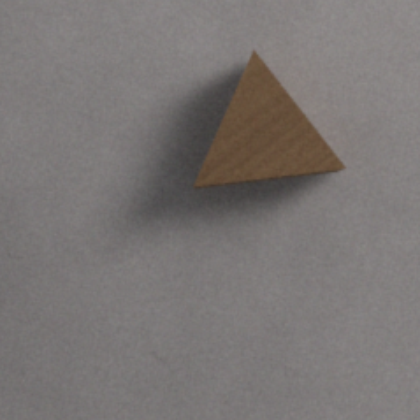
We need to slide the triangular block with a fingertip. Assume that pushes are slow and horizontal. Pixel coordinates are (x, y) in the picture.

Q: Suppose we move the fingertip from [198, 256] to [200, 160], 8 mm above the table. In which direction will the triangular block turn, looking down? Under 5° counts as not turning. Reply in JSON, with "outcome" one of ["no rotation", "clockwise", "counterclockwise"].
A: {"outcome": "clockwise"}
